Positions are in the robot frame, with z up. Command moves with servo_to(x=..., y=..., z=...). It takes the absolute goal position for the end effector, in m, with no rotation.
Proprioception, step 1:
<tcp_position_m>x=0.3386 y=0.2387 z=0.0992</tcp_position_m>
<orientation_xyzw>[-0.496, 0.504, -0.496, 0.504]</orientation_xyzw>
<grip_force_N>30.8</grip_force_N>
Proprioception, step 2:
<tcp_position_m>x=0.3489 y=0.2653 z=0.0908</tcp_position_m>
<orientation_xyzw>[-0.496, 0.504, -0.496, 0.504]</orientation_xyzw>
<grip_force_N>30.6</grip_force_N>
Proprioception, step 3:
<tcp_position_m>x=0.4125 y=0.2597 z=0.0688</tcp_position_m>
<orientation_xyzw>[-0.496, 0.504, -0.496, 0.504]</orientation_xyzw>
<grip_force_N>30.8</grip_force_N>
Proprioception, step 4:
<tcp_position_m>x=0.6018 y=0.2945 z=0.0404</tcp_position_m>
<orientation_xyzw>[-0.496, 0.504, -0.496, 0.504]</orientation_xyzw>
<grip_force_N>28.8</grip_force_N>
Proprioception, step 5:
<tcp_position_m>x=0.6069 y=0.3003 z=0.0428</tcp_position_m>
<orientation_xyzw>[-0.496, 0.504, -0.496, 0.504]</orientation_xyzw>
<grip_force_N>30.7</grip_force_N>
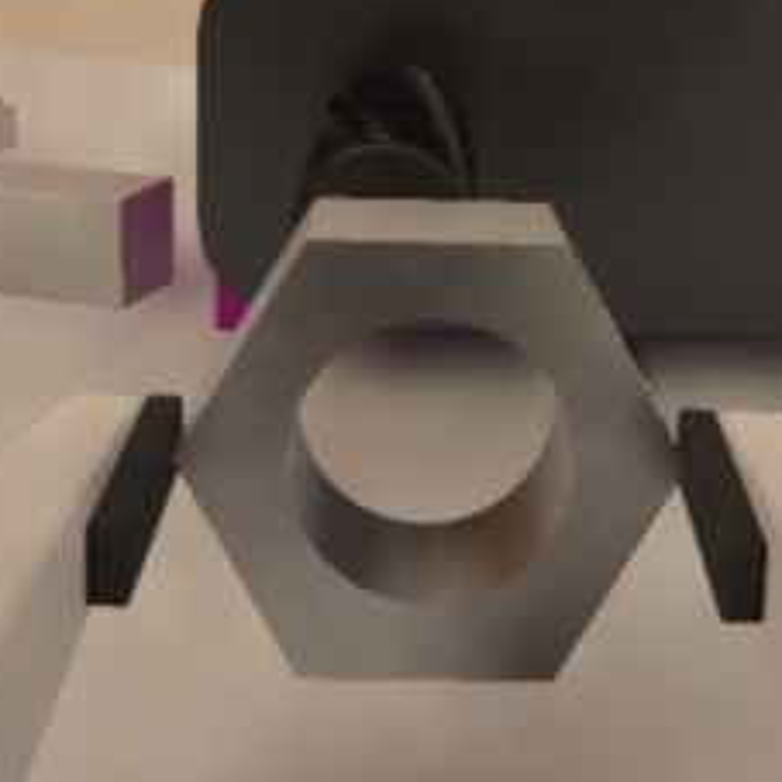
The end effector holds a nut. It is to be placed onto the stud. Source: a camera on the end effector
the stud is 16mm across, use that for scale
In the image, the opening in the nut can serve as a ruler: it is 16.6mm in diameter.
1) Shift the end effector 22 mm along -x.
servo_to(x=0.5849, y=0.3003, z=0.0428)
